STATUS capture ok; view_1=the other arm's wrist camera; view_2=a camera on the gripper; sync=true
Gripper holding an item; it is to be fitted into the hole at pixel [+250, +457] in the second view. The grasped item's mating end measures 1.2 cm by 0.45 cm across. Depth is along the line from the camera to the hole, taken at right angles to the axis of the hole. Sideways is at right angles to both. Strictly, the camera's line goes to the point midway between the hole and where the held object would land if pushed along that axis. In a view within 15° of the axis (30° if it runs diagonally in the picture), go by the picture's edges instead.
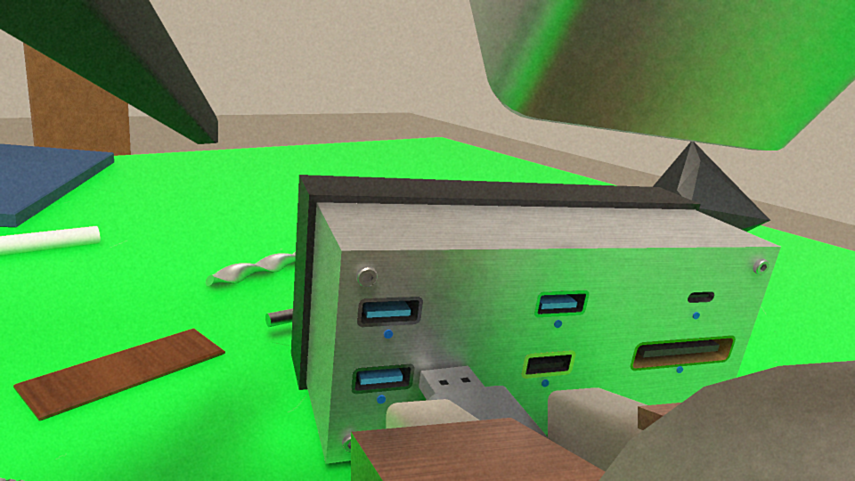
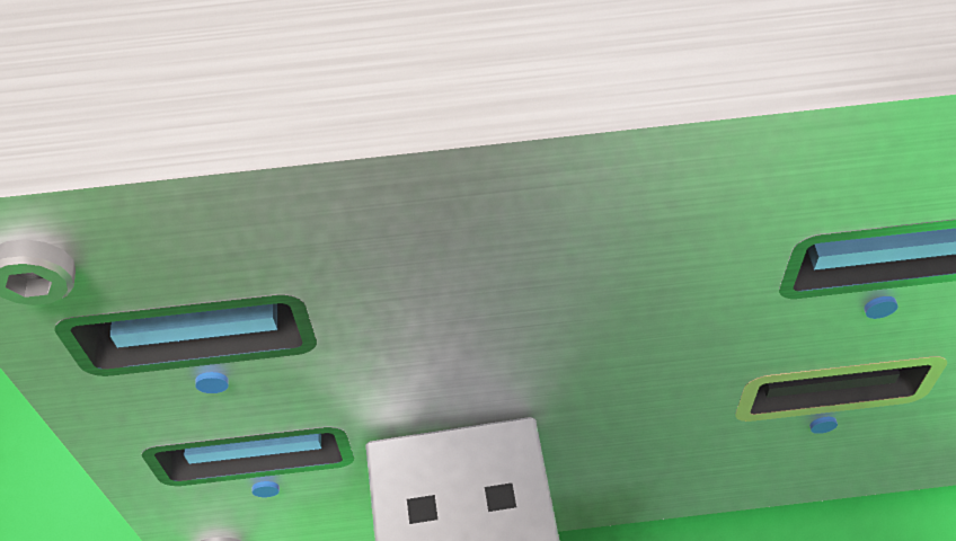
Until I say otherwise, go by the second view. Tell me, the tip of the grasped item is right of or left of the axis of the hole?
right
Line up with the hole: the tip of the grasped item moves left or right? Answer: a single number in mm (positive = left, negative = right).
14.3
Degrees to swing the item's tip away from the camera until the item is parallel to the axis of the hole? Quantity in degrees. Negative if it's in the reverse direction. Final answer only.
-1
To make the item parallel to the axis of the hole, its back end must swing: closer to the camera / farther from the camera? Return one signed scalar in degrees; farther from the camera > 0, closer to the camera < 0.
1
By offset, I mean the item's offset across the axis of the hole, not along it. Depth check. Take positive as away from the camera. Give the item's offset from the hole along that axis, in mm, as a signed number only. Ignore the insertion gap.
-1.3
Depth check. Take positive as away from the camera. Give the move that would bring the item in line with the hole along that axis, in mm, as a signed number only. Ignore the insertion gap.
+1.3
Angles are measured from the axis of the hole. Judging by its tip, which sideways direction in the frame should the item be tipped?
Right
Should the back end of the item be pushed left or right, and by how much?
Left, 2°
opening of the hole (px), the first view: (383, 378)
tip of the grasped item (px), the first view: (443, 376)
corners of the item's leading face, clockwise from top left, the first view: (420, 370), (468, 365), (465, 381), (418, 387)
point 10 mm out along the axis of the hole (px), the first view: (395, 405)
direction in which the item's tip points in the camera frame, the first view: [-0.36, -0.34, 0.87]
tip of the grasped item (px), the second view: (452, 441)
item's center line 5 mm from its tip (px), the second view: (461, 506)
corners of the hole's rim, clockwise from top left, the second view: (152, 452), (333, 431), (343, 461), (172, 481)
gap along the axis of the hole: 0.4 mm
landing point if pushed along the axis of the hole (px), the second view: (451, 436)
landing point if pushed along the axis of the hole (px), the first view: (443, 375)
